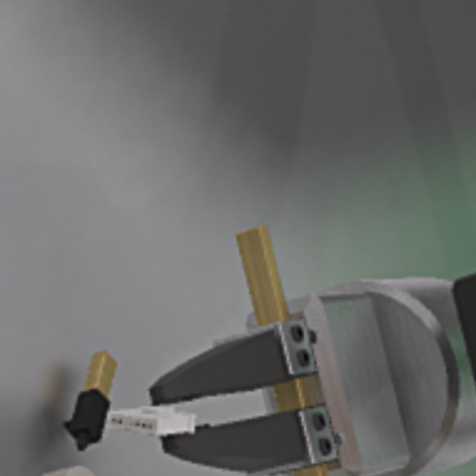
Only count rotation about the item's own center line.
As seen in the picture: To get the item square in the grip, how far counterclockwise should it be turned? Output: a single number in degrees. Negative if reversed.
20
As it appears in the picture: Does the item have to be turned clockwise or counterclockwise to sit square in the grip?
counterclockwise
